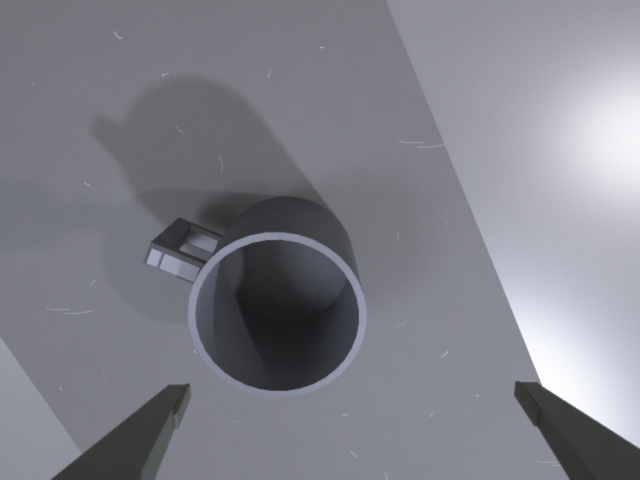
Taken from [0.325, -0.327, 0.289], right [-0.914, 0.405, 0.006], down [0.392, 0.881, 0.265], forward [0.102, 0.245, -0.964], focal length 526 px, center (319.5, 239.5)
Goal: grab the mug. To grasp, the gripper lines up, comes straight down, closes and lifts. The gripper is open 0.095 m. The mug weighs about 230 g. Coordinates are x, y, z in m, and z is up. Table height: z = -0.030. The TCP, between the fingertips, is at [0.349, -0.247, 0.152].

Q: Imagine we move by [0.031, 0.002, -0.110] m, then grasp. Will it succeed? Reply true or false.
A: true

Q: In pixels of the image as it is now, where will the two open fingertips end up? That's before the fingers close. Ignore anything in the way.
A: [188, 297] and [377, 296]
